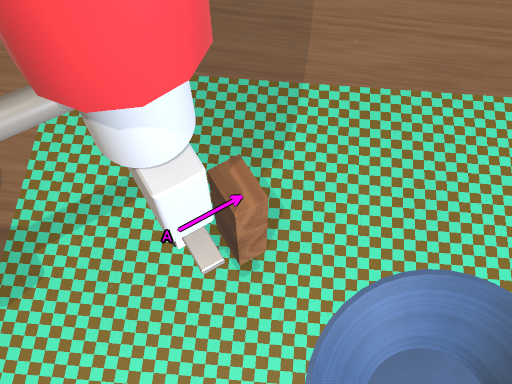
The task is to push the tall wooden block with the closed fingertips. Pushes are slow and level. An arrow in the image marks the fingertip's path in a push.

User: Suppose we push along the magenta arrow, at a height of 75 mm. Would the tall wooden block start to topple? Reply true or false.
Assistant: true

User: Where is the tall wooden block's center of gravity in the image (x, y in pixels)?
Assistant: (239, 214)
